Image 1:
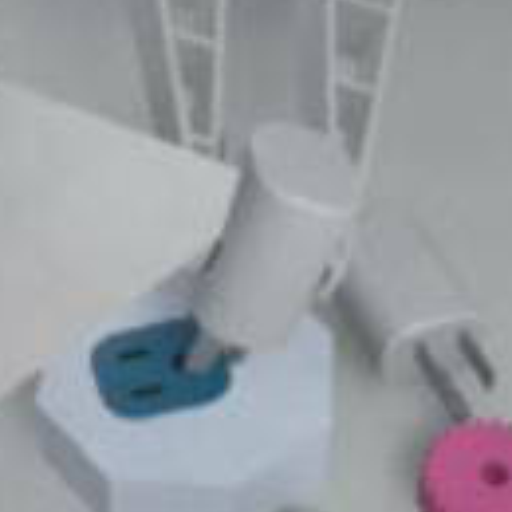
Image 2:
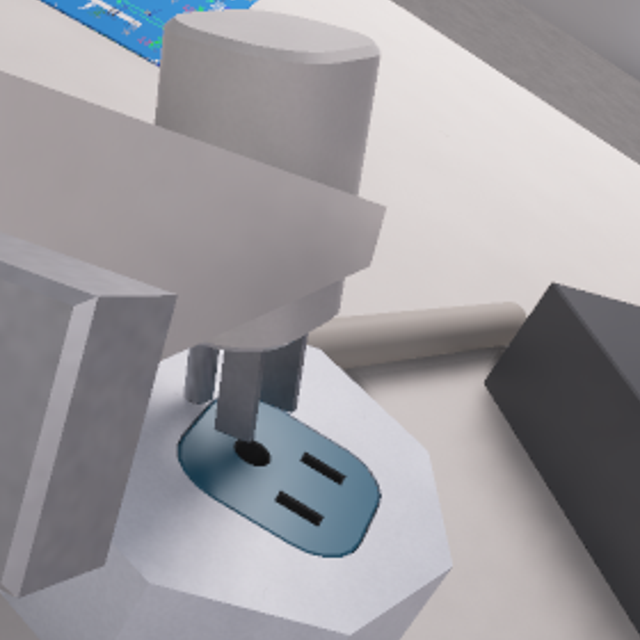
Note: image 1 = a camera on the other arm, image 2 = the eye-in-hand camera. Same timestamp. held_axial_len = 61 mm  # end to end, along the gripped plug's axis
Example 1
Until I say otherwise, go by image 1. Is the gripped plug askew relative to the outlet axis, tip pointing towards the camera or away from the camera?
Towards
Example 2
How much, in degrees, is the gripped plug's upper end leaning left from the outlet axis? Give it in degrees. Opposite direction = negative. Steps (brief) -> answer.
Tip at (212, 355)
50 mm back along its center line: (288, 202)
If it were straight, that would be at (214, 202)
The difference has a component of 75.5 px right
At about 4.46 px/mm, that's 75.5 / 4.46 = 16.9 mm
Its upper end leans asin(16.9 / 50) = 20° that way, so its tip points left
Answer: -20
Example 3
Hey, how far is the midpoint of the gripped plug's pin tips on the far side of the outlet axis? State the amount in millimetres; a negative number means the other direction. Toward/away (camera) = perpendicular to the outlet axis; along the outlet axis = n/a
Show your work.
Image 1: tip at (212, 355), outlet at (160, 367)
Image 2: tip at (229, 410), outlet at (284, 471)
Let g be the gap along the axis, d the offset away from image 1's camera, and s the offset to the right in image 1
s ≈ 12.8 mm
In image 1 it looks 2.5 mm out along the axis: 0.67 g + 0.74 d - 0.02 s = 2.5
In image 2 it looks 3.8 mm out along the axis: 0.82 g - 0.55 d + 0.17 s = 3.8
Solving: g = 2.8 mm, d = 1.2 mm
Answer: 1.2
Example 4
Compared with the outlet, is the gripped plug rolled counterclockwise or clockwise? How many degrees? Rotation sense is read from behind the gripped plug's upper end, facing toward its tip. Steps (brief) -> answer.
Across its tip, its midline runs from (181, 348) to (243, 361)
Matched to the outlet, that would run from (182, 354) to (241, 356)
So it's rolled about 13° clockwise
Answer: 13° clockwise
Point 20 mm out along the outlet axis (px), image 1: (159, 310)
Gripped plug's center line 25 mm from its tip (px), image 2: (247, 266)
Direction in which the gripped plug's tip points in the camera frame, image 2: [-0.19, 0.92, 0.34]
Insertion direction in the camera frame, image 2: [-0.51, 0.78, 0.36]
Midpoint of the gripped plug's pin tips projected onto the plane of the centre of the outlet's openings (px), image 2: (221, 423)
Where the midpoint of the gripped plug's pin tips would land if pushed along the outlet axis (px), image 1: (212, 362)
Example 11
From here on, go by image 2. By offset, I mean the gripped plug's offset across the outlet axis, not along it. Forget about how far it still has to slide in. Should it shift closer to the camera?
Yes
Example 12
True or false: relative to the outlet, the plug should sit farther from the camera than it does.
False
